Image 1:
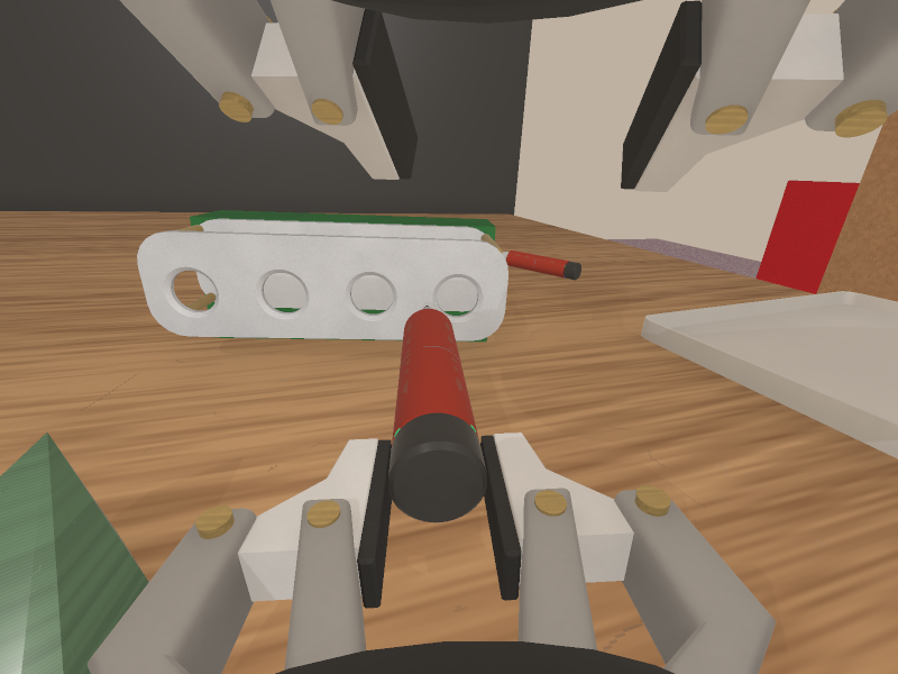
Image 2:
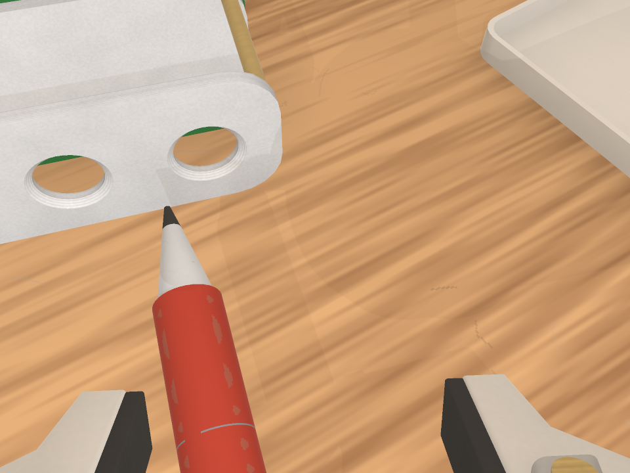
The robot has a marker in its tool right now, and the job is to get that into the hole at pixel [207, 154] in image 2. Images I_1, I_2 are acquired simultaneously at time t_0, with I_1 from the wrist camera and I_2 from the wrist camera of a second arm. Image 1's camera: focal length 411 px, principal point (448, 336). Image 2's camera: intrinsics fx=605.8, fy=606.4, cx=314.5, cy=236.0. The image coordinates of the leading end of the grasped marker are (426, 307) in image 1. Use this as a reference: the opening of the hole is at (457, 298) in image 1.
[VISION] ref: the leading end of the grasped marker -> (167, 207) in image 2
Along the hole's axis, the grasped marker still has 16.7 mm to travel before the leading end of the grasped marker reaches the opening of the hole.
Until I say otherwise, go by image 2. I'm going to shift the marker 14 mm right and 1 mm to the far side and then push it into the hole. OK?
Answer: No. Swing the marker's tail end 2° to the far side, pivoting on its leading end. Then make that move, and slide it straight in.
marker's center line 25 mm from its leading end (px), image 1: (428, 326)
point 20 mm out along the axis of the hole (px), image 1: (461, 313)
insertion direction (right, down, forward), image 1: [-0.05, -0.38, 0.92]
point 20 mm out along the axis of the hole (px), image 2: (221, 208)
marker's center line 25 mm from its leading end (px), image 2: (183, 282)
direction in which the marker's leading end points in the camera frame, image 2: [-0.29, -0.79, 0.54]
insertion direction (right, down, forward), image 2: [-0.28, -0.81, 0.51]
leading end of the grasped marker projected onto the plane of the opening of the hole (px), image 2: (158, 162)
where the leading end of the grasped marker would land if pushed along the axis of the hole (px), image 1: (427, 295)
